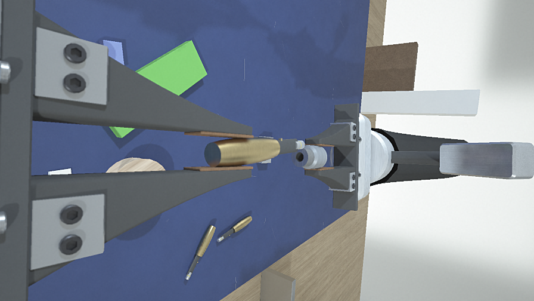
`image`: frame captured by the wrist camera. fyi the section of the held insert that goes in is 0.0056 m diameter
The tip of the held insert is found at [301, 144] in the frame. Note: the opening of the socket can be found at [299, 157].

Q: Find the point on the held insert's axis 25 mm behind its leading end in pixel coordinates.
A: [280, 147]
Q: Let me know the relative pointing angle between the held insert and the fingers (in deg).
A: 7
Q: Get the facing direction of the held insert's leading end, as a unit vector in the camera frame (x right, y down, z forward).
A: [0.59, -0.07, 0.80]
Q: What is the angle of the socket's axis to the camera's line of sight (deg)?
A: 35
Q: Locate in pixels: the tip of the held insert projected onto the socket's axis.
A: [299, 157]
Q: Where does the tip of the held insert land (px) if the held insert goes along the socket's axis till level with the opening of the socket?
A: [301, 144]
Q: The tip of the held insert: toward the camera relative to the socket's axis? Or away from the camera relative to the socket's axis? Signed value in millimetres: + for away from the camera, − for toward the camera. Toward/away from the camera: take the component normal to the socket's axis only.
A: -1.4
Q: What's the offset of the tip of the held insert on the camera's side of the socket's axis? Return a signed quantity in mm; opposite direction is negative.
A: 1.4
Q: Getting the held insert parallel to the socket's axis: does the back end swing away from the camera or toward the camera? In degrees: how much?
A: 5° away
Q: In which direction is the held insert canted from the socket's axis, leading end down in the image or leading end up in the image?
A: Up
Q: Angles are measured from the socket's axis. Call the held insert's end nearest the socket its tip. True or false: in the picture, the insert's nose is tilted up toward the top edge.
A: True
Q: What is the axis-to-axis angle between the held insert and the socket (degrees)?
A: 7
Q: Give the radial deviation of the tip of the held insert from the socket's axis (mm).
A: 8.4
